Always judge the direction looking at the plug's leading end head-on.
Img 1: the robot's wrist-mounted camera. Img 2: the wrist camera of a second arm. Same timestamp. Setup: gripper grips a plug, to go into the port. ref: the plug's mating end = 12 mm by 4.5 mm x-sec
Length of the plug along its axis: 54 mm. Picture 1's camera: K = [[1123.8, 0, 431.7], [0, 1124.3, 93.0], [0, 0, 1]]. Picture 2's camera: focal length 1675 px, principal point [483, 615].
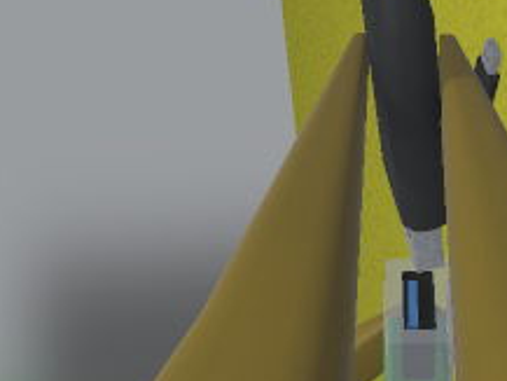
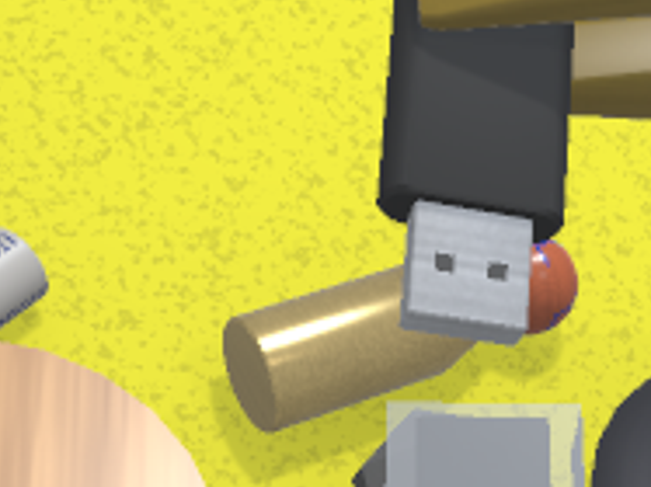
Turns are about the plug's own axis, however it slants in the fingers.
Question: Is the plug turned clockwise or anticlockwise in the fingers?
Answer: Clockwise
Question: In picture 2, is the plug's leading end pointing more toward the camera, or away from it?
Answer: Toward
